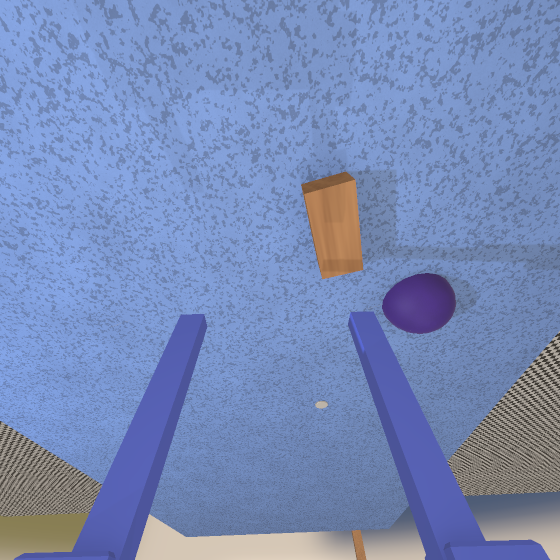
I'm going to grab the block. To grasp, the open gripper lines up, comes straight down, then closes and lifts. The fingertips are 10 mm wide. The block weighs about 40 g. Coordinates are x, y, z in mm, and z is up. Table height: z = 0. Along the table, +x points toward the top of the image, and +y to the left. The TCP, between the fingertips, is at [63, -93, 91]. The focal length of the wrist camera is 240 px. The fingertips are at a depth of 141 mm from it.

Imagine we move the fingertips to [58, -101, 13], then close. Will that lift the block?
No.

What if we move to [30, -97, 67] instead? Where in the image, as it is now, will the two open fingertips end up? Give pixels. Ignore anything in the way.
[226, 328] and [337, 326]

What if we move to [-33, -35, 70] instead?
[165, 381] and [260, 379]
